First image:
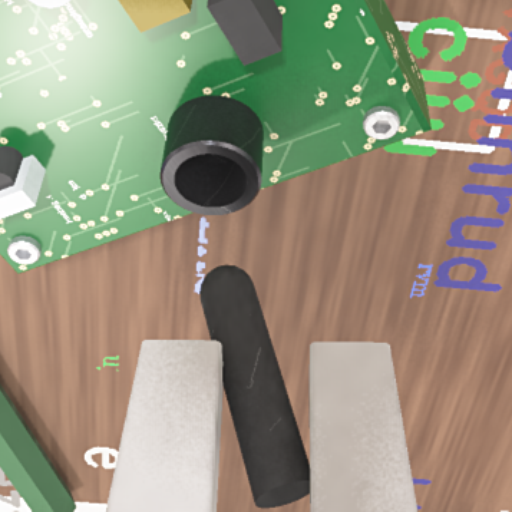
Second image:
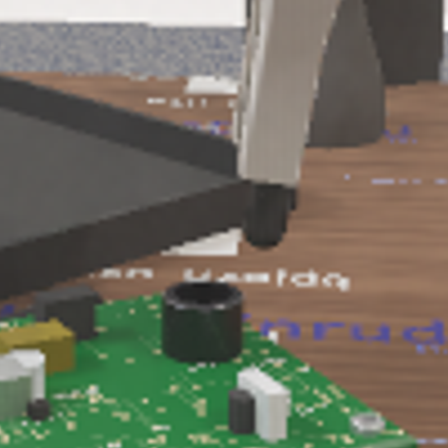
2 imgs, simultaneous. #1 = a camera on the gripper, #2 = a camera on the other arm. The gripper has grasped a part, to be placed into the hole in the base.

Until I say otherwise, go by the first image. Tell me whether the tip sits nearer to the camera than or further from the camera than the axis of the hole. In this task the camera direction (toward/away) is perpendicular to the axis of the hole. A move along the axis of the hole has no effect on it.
further

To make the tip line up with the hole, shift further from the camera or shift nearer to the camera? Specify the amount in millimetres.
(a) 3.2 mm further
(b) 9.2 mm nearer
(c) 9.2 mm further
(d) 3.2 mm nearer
b

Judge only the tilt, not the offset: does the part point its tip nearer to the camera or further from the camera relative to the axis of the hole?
nearer

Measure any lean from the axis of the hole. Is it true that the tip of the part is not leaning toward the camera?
No

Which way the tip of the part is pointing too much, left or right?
It points too much to the left.

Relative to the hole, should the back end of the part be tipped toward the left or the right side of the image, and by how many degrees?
Toward the left side, 19 degrees
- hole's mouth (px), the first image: (210, 181)
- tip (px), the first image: (220, 269)
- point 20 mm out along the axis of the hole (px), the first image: (198, 297)
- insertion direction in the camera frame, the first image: [0.03, -0.61, 0.79]
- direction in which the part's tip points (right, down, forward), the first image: [-0.27, -0.73, 0.62]
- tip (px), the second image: (259, 249)
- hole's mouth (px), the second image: (203, 293)
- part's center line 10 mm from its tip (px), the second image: (272, 190)
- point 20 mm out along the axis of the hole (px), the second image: (204, 177)
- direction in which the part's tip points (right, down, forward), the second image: [-0.21, 0.97, -0.09]
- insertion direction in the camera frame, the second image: [-0.01, 0.97, 0.22]
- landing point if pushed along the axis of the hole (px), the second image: (258, 289)
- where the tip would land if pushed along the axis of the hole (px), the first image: (224, 230)

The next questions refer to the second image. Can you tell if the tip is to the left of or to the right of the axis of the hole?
right
